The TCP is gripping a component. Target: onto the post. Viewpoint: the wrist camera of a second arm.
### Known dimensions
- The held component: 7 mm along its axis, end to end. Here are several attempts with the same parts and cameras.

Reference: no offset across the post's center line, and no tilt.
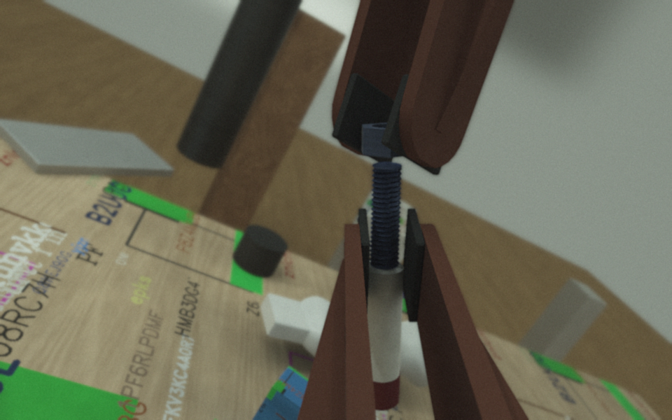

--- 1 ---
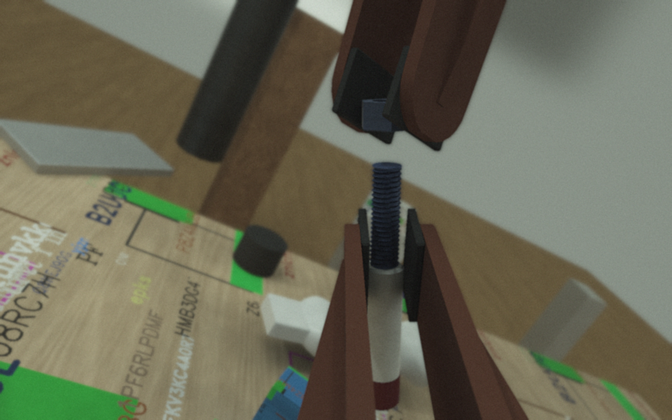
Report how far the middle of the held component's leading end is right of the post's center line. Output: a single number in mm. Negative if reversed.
0.0
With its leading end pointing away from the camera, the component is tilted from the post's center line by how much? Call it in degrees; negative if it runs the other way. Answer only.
0
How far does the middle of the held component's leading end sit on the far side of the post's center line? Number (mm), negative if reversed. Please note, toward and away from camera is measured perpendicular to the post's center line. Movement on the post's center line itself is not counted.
0.0
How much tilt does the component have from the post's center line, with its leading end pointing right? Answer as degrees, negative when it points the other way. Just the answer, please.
0
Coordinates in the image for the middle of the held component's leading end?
(388, 128)

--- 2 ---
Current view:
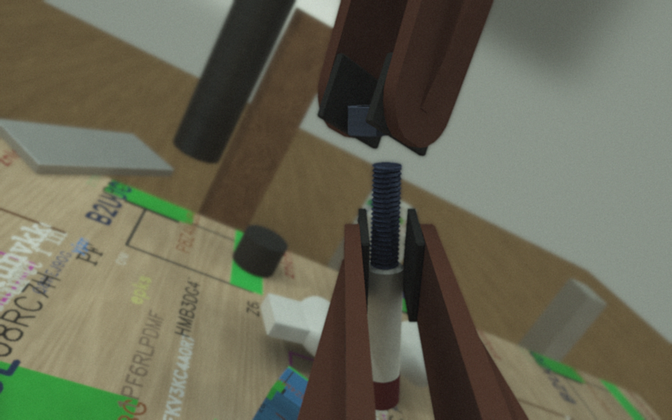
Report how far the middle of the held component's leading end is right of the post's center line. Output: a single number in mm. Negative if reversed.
-3.5
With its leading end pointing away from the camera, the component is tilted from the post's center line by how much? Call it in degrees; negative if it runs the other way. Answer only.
-1
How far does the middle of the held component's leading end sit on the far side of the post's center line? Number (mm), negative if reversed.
0.6
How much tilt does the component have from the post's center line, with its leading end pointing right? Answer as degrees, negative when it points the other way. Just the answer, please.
1
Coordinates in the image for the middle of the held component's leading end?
(373, 133)

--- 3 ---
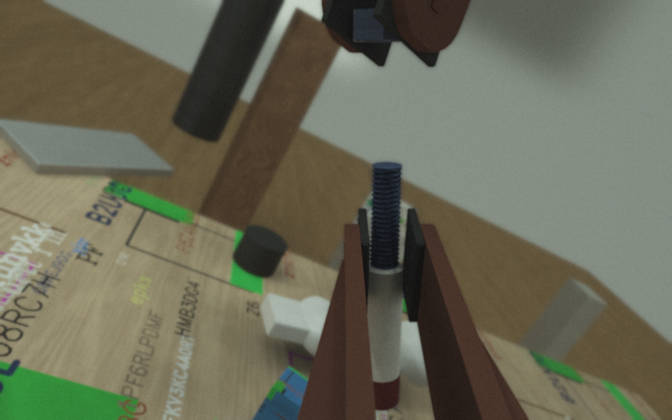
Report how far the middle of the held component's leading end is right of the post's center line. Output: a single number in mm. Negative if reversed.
-2.4
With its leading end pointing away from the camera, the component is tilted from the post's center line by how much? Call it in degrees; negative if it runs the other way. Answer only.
0
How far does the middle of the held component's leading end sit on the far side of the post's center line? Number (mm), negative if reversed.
0.6
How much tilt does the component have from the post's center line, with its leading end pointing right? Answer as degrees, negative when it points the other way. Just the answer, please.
0
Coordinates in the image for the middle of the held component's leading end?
(380, 41)

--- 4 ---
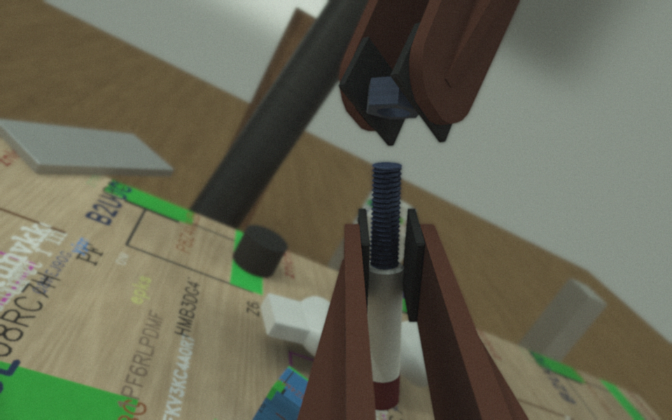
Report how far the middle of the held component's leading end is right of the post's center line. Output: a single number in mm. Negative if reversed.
1.2
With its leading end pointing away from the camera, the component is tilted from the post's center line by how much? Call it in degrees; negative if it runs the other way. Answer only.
-20
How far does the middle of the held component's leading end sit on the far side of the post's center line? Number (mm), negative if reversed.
-0.9
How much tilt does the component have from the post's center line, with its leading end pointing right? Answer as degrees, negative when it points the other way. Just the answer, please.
-4
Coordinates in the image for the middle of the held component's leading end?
(393, 112)
